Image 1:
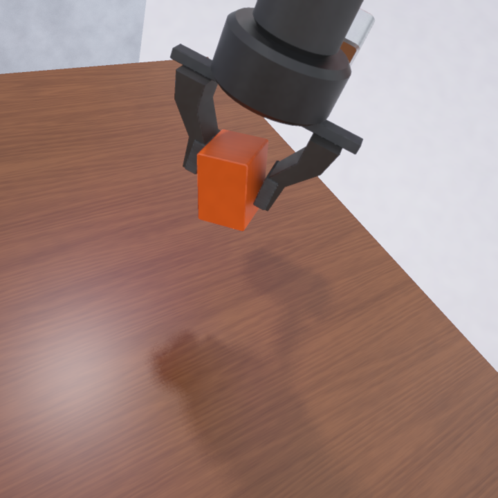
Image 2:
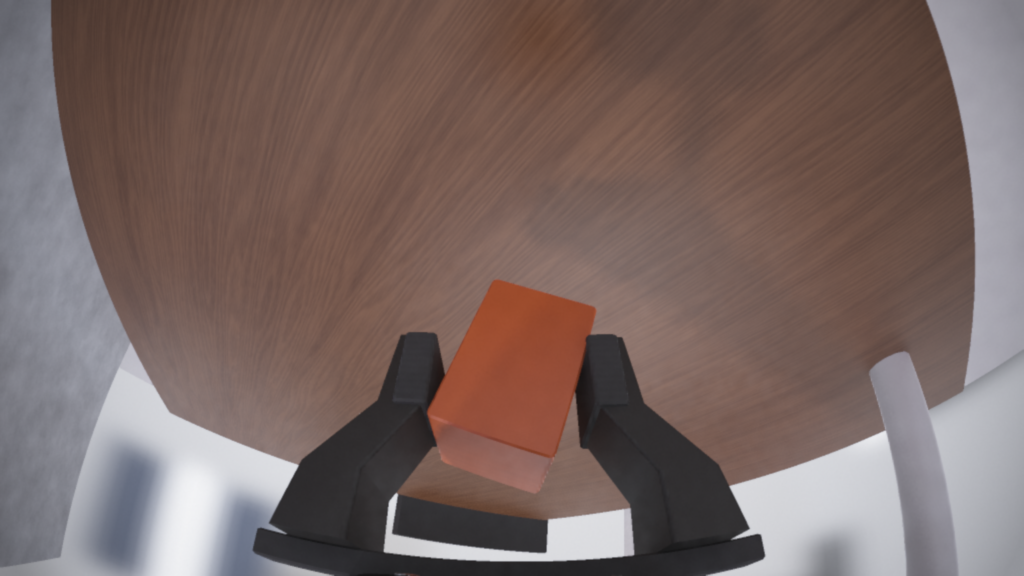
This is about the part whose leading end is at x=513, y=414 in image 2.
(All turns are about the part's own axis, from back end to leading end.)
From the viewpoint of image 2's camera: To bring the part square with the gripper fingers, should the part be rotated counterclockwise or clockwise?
counterclockwise

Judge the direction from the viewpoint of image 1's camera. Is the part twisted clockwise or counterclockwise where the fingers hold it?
counterclockwise

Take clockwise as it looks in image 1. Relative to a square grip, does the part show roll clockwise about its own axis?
no
